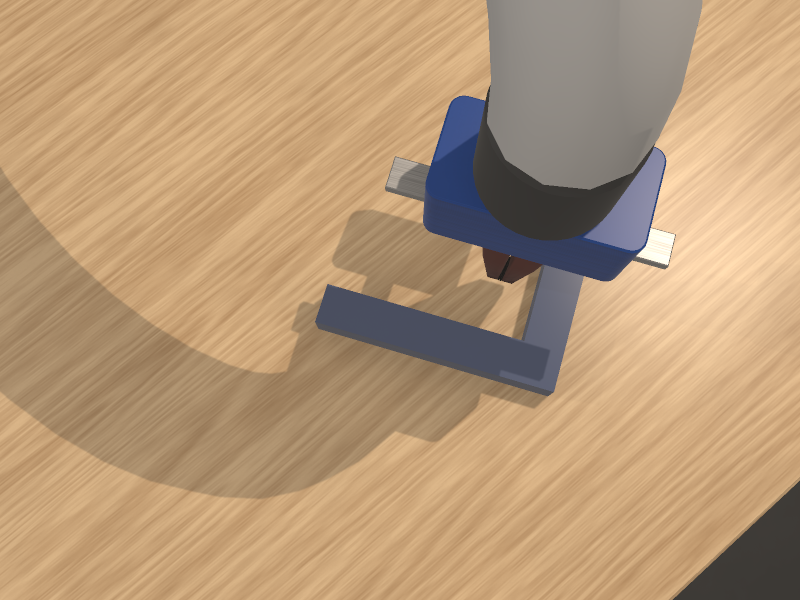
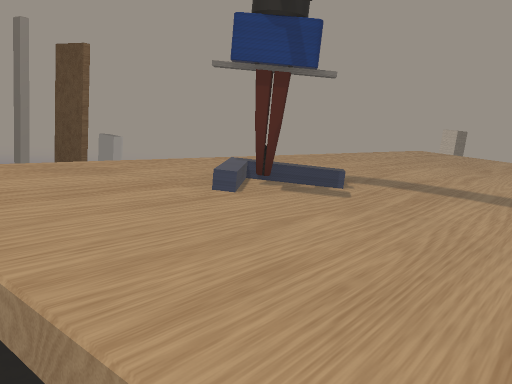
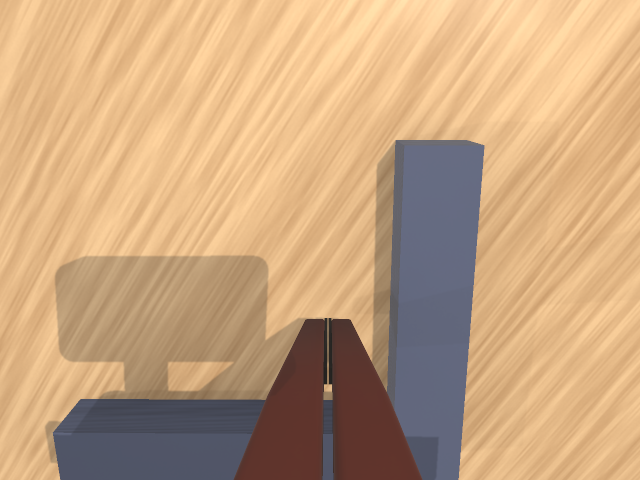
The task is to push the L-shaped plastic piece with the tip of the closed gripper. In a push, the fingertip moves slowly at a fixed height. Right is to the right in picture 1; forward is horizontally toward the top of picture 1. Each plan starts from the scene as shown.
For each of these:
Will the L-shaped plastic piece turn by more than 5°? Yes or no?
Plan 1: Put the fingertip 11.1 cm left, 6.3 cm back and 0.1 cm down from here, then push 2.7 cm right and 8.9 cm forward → Yes
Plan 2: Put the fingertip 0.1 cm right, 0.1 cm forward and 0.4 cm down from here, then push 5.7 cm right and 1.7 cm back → Yes
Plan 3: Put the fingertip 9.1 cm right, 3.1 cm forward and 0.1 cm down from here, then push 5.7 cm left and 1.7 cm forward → Yes
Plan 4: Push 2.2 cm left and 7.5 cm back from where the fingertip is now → No
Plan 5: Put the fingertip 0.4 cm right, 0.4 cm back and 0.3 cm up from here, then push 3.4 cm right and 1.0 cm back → Yes
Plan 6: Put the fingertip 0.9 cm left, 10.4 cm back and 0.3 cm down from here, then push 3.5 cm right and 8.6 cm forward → Yes
